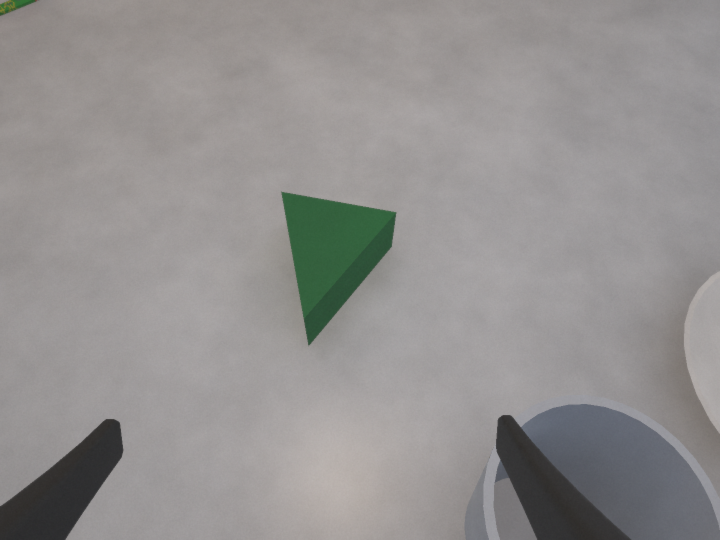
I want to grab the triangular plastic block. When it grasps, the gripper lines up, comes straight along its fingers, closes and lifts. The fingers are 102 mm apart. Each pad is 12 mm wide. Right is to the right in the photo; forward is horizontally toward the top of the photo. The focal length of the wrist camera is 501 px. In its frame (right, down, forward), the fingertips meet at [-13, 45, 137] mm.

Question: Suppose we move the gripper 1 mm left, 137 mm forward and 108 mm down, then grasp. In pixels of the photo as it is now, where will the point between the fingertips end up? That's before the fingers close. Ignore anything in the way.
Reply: [331, 241]

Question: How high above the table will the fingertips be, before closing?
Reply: 28 mm

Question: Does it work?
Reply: Yes
